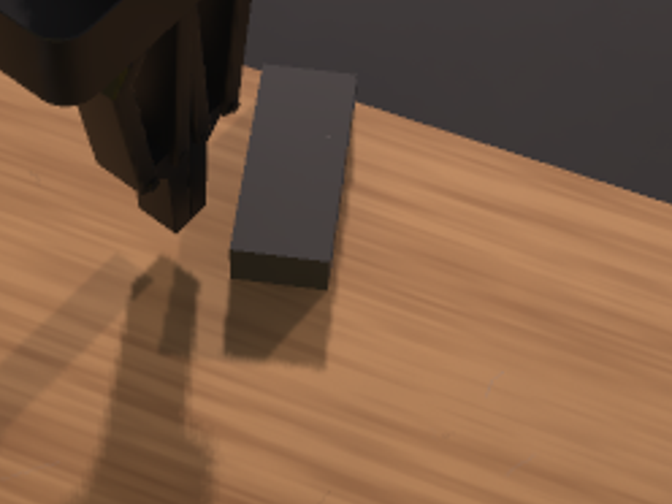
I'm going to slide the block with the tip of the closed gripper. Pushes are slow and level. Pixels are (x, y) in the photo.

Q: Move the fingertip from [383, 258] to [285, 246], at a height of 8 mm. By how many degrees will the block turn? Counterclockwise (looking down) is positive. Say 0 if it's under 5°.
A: -29
